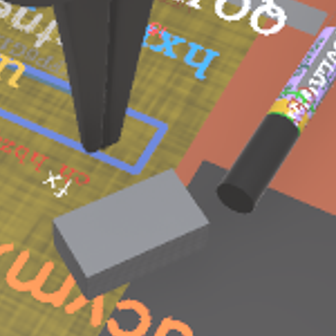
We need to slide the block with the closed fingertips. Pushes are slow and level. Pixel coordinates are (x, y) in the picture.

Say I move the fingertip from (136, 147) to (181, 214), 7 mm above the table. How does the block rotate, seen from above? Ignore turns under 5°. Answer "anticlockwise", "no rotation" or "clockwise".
clockwise
